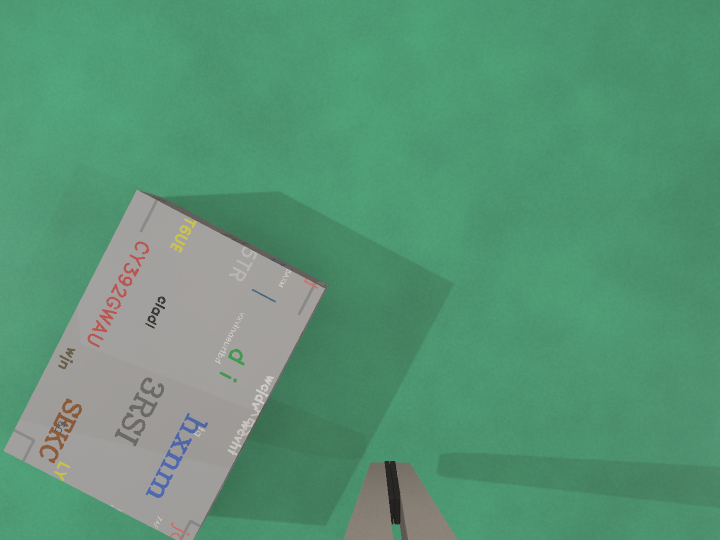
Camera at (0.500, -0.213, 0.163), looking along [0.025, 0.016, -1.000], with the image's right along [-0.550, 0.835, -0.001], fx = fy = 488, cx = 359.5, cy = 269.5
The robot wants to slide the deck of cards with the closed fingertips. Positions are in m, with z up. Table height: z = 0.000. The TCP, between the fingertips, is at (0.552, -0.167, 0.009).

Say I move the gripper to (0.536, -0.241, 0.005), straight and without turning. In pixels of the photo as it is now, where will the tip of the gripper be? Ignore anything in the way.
(228, 300)

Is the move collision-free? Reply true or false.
false
